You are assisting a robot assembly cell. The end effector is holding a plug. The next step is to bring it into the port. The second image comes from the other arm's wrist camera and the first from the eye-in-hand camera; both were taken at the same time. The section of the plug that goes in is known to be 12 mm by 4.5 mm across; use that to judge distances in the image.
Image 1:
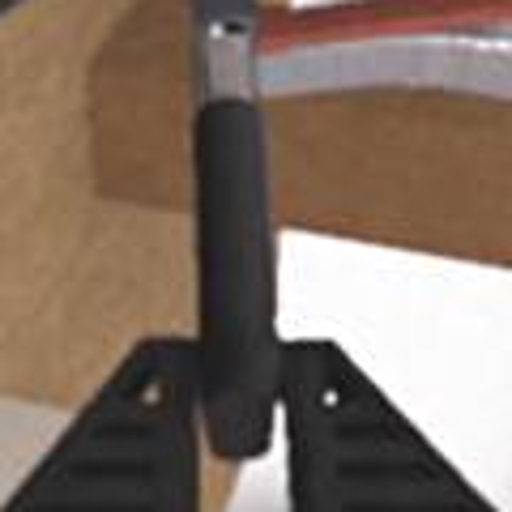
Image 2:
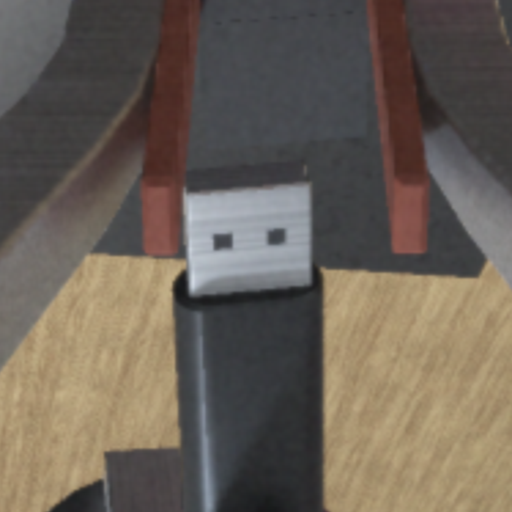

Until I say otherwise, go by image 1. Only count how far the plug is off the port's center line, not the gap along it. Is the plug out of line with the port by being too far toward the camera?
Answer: Yes
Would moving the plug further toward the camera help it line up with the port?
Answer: No
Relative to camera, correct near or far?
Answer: Far
